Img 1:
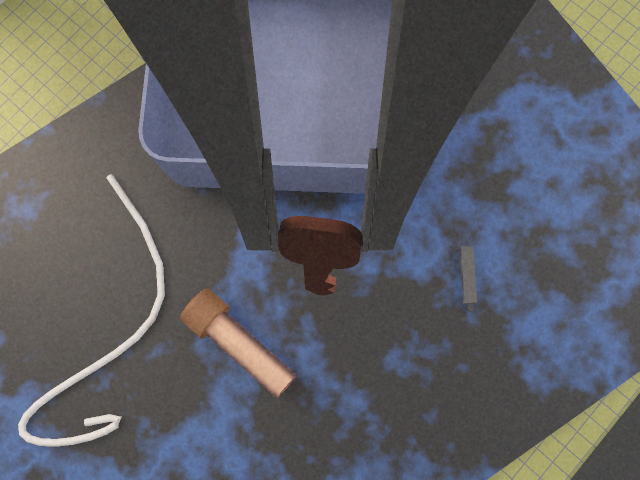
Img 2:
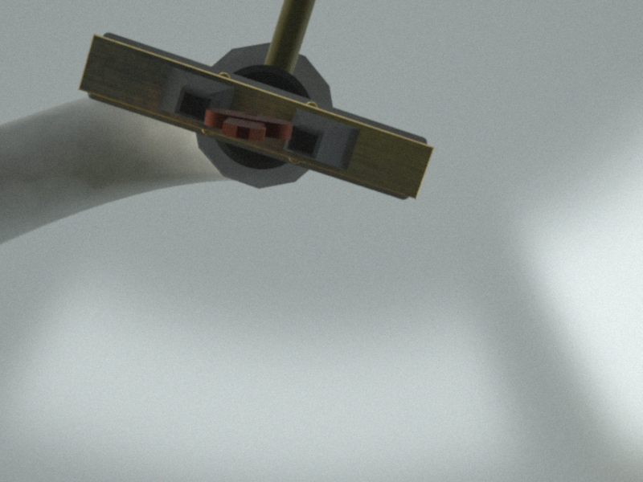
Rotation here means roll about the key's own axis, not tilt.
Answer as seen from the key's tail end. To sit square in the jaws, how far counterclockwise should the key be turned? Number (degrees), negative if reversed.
8
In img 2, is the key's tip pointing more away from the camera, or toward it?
toward
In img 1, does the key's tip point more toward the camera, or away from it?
away
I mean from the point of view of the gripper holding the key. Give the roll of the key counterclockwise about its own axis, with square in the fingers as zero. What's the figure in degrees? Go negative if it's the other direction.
-8
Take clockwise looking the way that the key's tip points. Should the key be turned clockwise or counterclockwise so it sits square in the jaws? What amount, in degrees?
counterclockwise, 8 deg
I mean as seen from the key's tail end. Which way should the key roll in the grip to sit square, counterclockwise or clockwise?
counterclockwise
